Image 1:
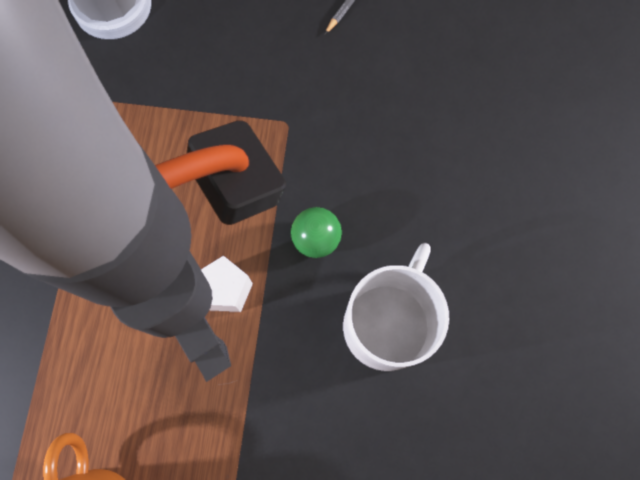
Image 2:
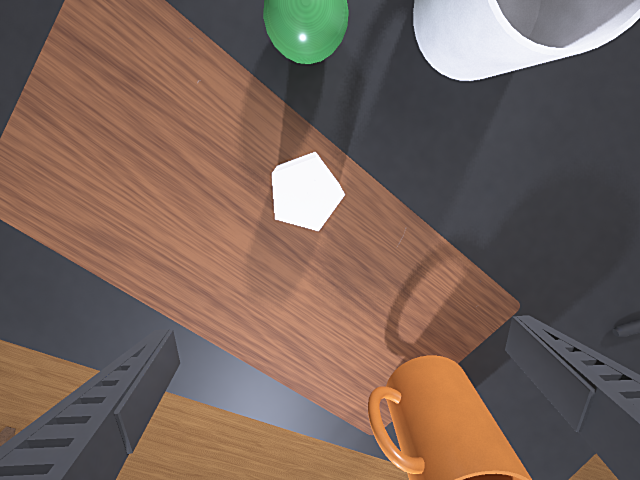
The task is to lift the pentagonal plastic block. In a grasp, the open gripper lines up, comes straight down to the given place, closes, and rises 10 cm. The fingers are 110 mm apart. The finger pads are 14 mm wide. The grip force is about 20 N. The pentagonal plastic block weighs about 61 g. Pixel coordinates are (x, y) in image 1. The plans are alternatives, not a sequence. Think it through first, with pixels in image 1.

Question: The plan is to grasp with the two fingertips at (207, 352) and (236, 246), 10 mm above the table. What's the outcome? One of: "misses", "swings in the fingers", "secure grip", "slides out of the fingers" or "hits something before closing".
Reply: Way in: clear.
The fingers overlap it by 30 mm from their tips.
Width at the pads: 48 mm
Once gripped, the pads press on it about 5° from head-on.
Weight: about 61 g
Center of mass: (224, 286), 3 mm horizontally from the middle of where it's gripped
The pads can hold that.
Answer: secure grip

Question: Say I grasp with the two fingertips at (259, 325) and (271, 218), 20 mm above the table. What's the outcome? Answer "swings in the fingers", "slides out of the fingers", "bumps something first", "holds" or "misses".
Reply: Way in: clear.
Between the pads: nothing. They close 8 mm to the side of it.
Answer: misses
